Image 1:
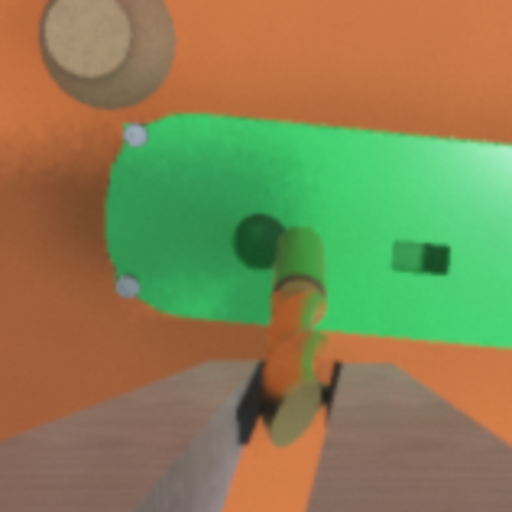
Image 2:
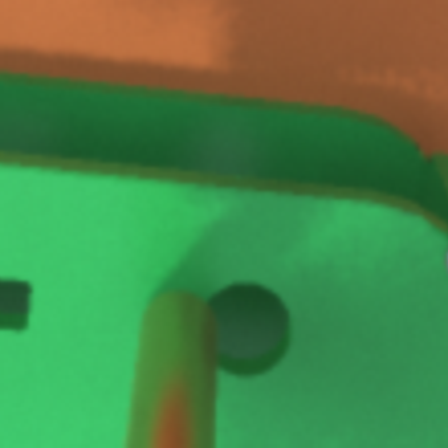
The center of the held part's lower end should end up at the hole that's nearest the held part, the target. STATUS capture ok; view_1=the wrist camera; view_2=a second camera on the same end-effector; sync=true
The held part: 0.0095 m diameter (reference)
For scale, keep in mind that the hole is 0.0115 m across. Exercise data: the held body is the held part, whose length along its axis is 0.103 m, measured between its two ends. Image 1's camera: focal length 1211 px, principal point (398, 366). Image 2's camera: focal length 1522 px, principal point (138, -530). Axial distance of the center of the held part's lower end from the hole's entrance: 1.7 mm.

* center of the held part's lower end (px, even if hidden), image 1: (300, 248)
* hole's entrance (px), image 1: (260, 242)
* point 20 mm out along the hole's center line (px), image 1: (250, 252)
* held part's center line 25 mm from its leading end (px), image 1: (299, 275)
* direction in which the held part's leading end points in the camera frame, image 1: [-0.07, -0.28, 0.96]
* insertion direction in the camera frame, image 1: [-0.02, -0.19, 0.98]
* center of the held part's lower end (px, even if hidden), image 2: (179, 328)
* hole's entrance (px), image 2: (245, 329)
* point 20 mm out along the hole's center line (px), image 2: (257, 429)
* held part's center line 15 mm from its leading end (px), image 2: (174, 388)
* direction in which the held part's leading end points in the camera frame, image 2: [0.06, 0.11, 0.99]
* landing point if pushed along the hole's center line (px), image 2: (179, 320)
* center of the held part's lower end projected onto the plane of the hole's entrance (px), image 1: (301, 247)

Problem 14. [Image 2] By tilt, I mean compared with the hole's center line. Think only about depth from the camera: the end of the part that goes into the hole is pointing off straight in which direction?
Away from the camera

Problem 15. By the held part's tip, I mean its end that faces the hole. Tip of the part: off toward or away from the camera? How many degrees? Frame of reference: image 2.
Away, 6°

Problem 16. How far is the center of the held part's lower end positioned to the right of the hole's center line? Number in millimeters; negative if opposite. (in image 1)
8

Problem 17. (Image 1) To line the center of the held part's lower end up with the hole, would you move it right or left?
left

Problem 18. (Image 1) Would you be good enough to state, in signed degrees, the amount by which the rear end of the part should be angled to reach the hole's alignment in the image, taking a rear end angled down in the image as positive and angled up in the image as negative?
-5°
